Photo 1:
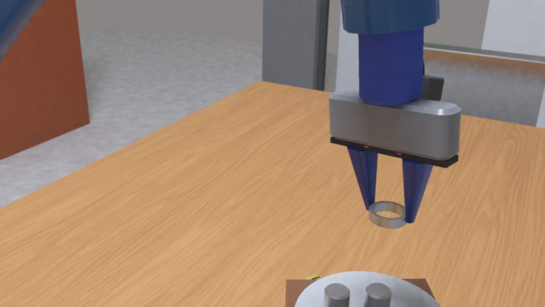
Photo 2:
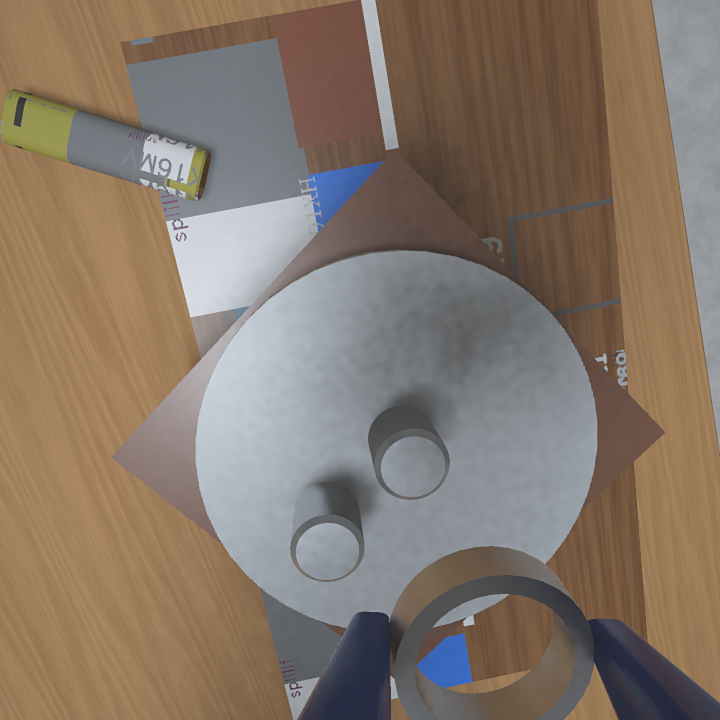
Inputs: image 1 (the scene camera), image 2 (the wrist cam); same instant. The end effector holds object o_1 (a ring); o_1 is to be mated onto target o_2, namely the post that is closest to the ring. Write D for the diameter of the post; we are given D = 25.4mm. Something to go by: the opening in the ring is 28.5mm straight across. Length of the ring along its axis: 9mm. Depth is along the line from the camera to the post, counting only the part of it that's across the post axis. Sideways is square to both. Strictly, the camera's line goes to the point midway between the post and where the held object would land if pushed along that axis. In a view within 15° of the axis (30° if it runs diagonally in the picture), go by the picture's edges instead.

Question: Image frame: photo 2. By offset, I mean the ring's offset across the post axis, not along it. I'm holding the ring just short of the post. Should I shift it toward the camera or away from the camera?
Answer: I should shift it away from the camera.
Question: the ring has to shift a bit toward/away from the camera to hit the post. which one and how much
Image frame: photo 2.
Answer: away, 0.9 mm
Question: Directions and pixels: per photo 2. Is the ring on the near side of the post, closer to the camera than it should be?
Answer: Yes
